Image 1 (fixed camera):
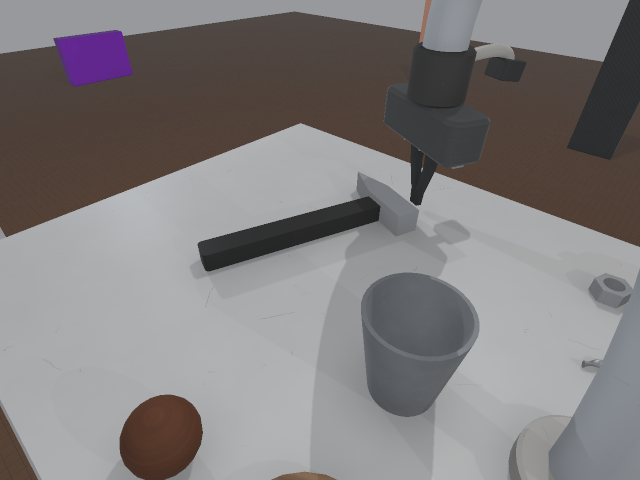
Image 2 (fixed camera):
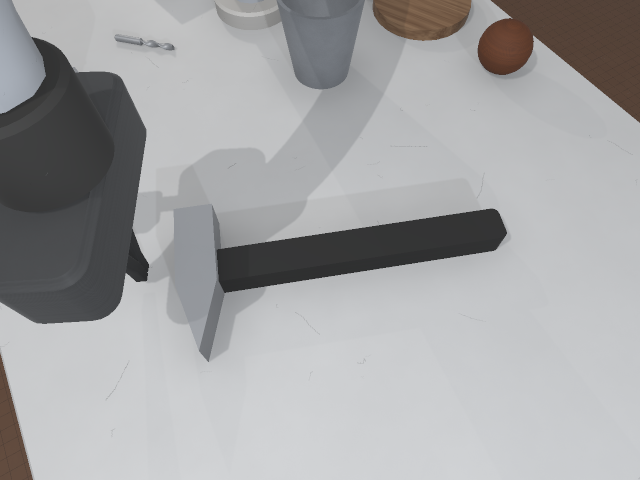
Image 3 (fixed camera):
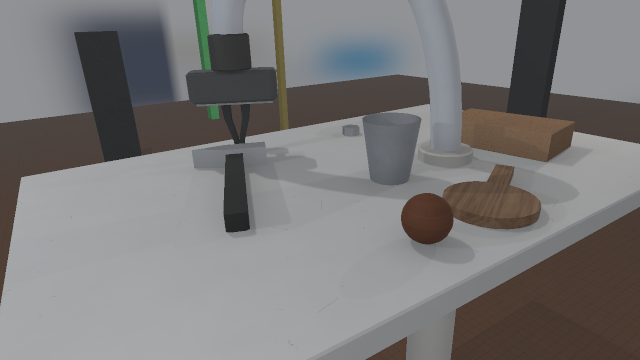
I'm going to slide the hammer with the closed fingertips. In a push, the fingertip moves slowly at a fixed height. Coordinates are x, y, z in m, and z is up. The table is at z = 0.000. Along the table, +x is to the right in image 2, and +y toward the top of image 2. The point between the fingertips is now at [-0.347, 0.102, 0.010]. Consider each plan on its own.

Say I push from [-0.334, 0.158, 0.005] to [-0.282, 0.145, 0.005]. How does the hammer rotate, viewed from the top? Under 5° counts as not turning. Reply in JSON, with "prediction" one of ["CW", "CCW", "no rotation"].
{"prediction": "CW"}

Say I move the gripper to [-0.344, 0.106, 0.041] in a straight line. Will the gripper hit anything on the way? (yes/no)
no

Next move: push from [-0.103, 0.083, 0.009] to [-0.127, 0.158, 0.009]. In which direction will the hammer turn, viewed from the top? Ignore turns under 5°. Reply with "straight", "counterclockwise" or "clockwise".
counterclockwise

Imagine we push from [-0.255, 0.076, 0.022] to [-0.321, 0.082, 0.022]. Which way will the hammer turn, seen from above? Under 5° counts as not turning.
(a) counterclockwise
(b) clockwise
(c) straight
b

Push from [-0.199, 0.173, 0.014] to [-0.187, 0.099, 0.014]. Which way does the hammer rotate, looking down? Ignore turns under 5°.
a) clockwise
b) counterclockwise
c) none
a

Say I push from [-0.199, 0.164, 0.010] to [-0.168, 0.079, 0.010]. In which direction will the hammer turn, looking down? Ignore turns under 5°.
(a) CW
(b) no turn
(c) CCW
a
